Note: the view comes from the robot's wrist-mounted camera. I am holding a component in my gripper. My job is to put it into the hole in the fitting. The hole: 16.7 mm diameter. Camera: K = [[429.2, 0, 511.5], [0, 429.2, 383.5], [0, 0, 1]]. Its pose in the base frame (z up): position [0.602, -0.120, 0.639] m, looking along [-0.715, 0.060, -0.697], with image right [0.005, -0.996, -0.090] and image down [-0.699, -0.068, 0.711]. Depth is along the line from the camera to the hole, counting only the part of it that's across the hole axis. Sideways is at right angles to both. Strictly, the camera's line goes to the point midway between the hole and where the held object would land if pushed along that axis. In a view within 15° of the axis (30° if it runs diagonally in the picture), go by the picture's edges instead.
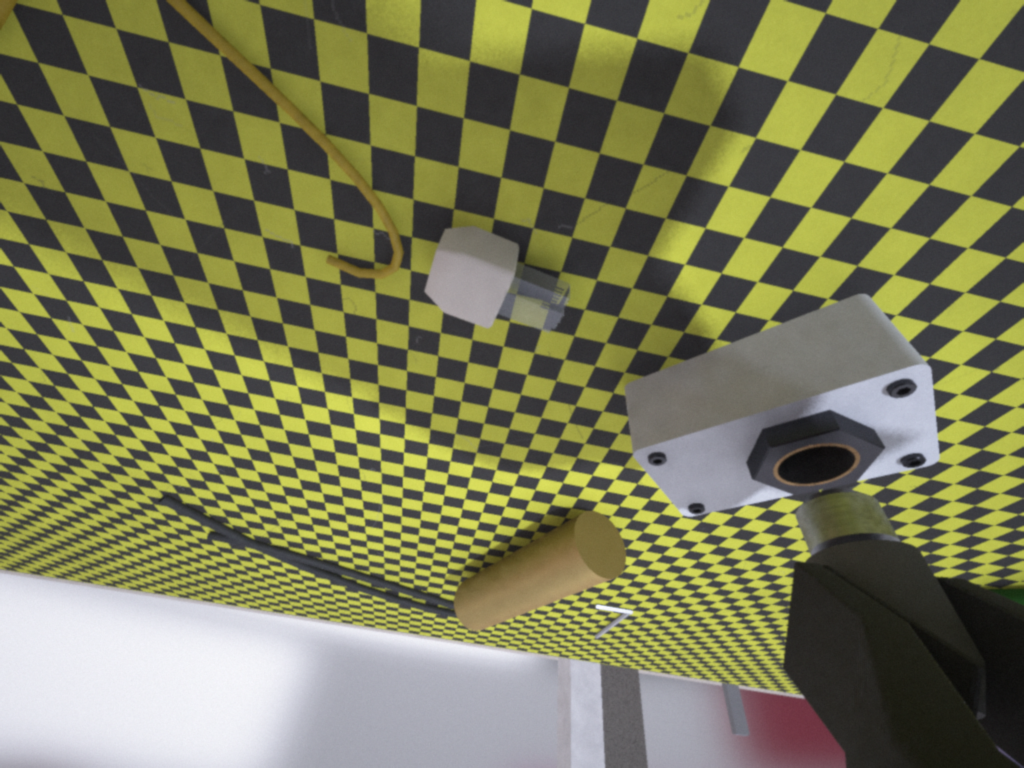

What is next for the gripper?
It's lined up and straight, so guide it straight in.
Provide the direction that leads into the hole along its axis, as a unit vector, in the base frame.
[0.00, 0.00, -1.00]
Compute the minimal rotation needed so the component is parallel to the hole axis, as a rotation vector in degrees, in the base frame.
[0, 0, 0]
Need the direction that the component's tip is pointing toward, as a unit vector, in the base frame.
[0.00, 0.00, -1.00]
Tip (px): [831, 501]
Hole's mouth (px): [815, 465]
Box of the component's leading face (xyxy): [803, 488, 860, 513]
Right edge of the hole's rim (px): [854, 455]
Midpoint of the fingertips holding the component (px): [873, 624]
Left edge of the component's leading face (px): [803, 506]
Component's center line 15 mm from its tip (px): [862, 566]
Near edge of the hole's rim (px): [806, 448]
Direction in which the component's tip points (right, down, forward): [0.09, -0.71, 0.70]
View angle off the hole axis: 60 degrees
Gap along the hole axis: 10 mm
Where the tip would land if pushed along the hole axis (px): [814, 465]
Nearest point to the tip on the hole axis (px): [832, 501]
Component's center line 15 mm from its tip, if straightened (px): [862, 566]
